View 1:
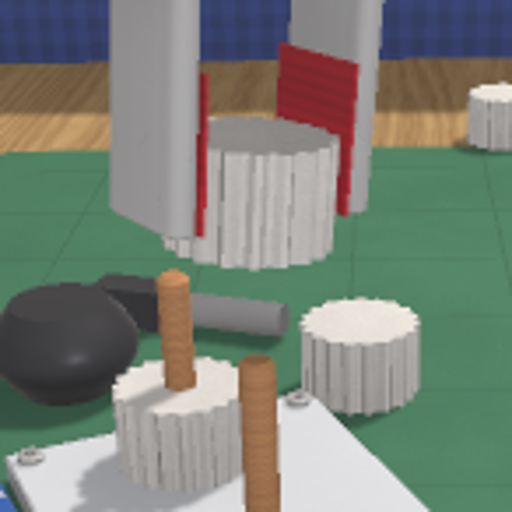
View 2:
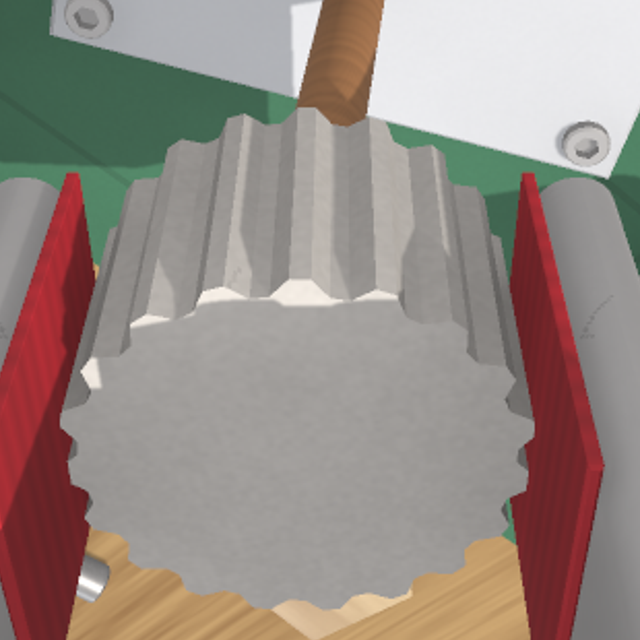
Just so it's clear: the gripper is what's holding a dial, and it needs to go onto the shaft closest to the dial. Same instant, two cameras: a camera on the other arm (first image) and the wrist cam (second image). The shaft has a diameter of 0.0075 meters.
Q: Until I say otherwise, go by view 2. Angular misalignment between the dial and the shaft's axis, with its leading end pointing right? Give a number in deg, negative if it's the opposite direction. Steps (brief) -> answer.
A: Leading end at (304, 278)
20 mm back along its center line: (298, 461)
If it were straight, that would be at (269, 459)
The difference has a component of 28.6 px right
At about 14.61 px/mm, that's 28.6 / 14.61 = 2.0 mm
Its tail end leans asin(2.0 / 20) = 6° that way, so its leading end points left
Answer: -6

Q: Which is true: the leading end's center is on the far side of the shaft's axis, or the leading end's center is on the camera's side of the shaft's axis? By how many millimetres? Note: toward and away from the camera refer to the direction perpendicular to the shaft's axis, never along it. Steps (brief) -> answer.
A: View 2: leading end at (304, 278), shaft at (320, 162)
View 1: leading end at (247, 243), shaft at (256, 359)
Let g be the gap along the axis, d the offset away from view 2's camera, and s the offset to the right in view 2
s ≈ 0.6 mm
In view 2 it looks 9.6 mm out along the axis: 0.55 g + 0.83 d = 9.6
In view 1 it looks 21.9 mm out along the axis: 0.91 g - 0.38 d + 0.17 s = 21.9
Solving: g = 22.5 mm, d = -3.4 mm
Answer: camera's side, 3.4 mm
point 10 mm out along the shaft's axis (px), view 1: (254, 311)
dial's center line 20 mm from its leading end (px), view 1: (251, 136)
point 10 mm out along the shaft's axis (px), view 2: (308, 221)
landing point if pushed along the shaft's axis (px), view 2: (332, 135)
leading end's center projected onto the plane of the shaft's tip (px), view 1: (251, 352)

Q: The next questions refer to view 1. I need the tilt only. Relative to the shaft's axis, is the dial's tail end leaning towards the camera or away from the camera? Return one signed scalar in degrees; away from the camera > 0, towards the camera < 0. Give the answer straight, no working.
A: +3

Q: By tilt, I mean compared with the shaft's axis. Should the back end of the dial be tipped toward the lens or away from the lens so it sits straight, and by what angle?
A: Toward the lens, 3°
